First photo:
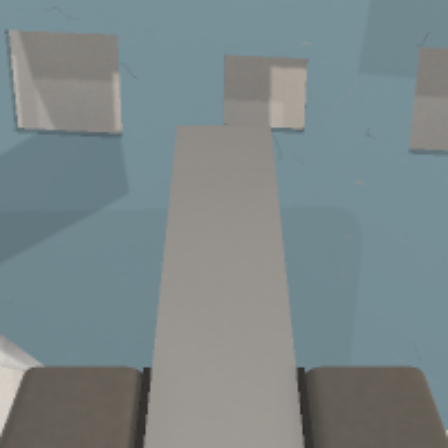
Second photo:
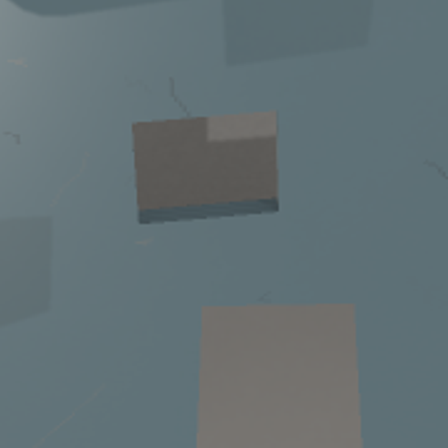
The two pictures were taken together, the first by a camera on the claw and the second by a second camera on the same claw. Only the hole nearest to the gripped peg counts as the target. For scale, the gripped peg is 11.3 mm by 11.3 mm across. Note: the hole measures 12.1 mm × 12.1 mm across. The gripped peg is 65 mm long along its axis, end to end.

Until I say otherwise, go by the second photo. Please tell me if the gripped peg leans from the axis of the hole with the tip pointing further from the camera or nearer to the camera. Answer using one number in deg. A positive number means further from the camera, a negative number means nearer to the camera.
5
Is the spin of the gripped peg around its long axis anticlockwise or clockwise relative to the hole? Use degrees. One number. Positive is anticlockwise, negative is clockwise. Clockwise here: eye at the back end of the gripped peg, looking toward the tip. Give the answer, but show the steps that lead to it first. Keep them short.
Across its tip, its midline runs from (204, 360) to (354, 358)
Matched to the hole, that would run from (204, 360) to (354, 358)
So it's rolled about 0°
=> 0
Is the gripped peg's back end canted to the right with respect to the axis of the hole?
No
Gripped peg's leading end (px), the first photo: (224, 164)
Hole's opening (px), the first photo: (264, 94)
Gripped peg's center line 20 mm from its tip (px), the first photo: (224, 279)
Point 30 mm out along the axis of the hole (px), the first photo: (250, 207)
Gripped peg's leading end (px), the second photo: (279, 359)
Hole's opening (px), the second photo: (207, 168)
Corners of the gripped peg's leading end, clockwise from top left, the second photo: (202, 306), (354, 303), (353, 411), (207, 413)
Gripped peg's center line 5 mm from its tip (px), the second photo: (279, 412)
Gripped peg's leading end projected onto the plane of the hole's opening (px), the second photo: (253, 161)
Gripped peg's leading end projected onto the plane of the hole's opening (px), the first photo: (237, 95)
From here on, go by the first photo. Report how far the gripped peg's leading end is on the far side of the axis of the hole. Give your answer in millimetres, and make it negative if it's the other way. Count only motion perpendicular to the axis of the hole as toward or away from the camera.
0.9
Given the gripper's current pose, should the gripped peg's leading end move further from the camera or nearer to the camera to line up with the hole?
Nearer
